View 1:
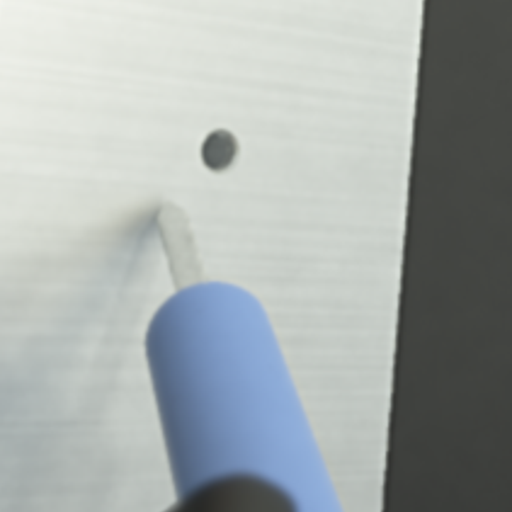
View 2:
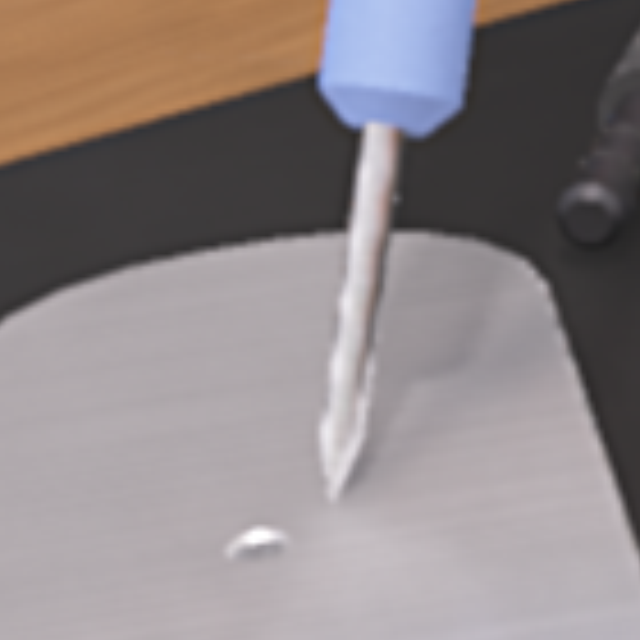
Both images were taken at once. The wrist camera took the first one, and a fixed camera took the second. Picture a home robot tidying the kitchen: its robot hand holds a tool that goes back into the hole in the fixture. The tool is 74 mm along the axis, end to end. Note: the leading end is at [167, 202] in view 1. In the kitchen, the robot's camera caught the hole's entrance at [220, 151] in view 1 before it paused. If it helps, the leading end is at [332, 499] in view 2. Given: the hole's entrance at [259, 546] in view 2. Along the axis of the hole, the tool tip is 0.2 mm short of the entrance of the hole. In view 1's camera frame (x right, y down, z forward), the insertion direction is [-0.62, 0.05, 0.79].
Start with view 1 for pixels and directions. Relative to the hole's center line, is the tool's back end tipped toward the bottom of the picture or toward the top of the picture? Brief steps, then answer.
Leading end at [167, 202]
30 mm back along its center line: [214, 361]
If it were straight, that would be at [358, 220]
The difference has a component of 147.4 px toward the bottom of the picture
At about 13.78 px/mm, that's 147.4 / 13.78 = 10.7 mm
Its back end leans asin(10.7 / 30) = 21° that way, so its leading end points toward the top of the picture
So: Down

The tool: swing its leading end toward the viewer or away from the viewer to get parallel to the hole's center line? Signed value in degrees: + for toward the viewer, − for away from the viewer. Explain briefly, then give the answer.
Leading end at [167, 202]
30 mm back along its center line: [214, 361]
If it were straight, that would be at [358, 220]
The difference has a component of 106.2 px toward the viewer
At about 11.53 px/mm, that's 106.2 / 11.53 = 9.2 mm
Its back end leans asin(9.2 / 30) = 18° that way, so its leading end points away from the viewer
So: 18

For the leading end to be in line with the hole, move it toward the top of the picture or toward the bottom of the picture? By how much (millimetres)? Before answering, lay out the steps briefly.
Leading end at [167, 202], hole at [220, 151]
Gap along the axis ≈ 0.2 mm
Pushed straight in, it lands at [166, 202]
Its miss has a component of 53.9 px toward the bottom of the picture
Scale that way ≈ 11.06 px/mm
Offset = 53.9 / 11.06 = 4.9 mm
So: Up, 4.9 mm

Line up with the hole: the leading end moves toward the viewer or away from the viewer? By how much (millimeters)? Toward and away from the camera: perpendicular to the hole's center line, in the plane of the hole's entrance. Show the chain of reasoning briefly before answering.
View 1: leading end at [167, 202], hole at [220, 151]
View 2: leading end at [332, 499], hole at [259, 546]
Let g be the gap along the axis, d the offset away from view 1's camera, and s the offset downward in view 1
s ≈ 4.9 mm
In view 1 it looks -4.5 mm out along the axis: 0.5 g + 0.87 d - 0.03 s = -4.5
In view 2 it looks 2.2 mm out along the axis: 0.92 g + 0.01 d + 0.4 s = 2.2
Solving: g = 0.3 mm, d = -5.2 mm
So: Away, 5.2 mm
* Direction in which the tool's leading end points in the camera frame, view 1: [-0.28, -0.28, 0.92]
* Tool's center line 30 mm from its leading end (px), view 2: [397, 44]
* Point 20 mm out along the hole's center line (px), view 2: [206, 253]
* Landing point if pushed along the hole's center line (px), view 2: [332, 502]
